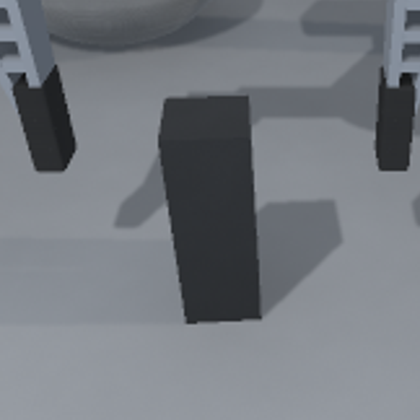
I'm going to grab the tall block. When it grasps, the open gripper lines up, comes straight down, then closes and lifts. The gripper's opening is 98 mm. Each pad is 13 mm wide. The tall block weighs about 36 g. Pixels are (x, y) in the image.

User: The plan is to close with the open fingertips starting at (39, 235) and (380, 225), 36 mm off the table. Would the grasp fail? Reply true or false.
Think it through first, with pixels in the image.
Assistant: Way in: clear.
The fingers overlap it by 30 mm from their tips.
Width at the pads: 23 mm
Once gripped, the pads press on it head-on.
Weight: about 36 g
Center of mass: (215, 215), 11 mm horizontally from the middle of where it's gripped
The pads can hold that.
Answer: false
